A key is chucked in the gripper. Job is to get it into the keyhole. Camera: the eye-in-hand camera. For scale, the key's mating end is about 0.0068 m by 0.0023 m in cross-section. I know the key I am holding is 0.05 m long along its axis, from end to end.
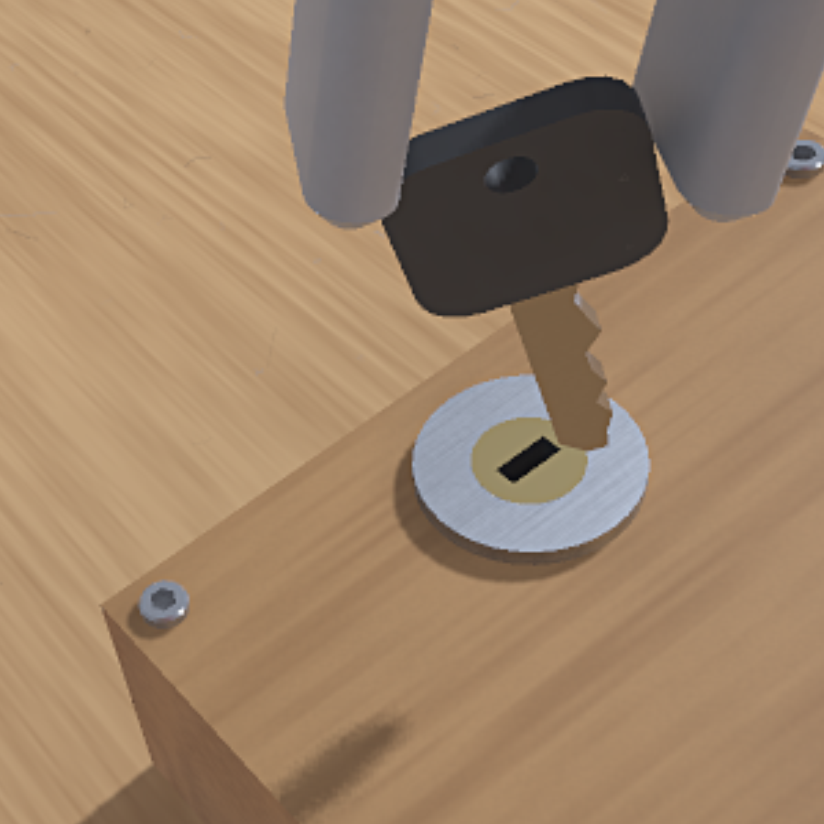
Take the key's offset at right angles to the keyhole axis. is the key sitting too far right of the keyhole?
yes

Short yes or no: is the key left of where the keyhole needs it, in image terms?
No

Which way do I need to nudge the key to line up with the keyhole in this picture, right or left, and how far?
Left, 6.6 mm

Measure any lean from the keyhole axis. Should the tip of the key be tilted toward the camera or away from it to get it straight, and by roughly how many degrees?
Toward the camera, 11°

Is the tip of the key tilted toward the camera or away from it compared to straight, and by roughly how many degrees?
Away from the camera, 11°

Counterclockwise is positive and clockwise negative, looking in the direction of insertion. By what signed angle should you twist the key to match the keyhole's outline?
+33°

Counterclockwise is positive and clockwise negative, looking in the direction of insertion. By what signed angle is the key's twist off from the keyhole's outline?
-33°

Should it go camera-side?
No.

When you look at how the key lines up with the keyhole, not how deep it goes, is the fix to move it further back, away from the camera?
Yes

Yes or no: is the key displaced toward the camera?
Yes

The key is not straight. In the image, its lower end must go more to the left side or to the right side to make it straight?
left

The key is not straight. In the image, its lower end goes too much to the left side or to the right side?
right

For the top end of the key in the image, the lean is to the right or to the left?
left
